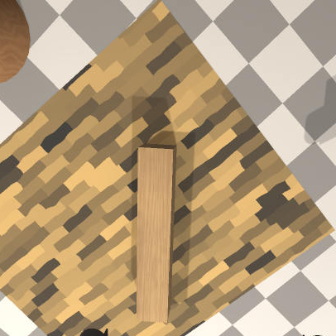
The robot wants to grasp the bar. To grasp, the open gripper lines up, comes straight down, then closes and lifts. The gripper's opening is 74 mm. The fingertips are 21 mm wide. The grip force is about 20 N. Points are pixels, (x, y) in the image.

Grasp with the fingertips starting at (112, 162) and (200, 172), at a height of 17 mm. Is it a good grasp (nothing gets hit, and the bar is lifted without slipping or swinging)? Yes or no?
Yes
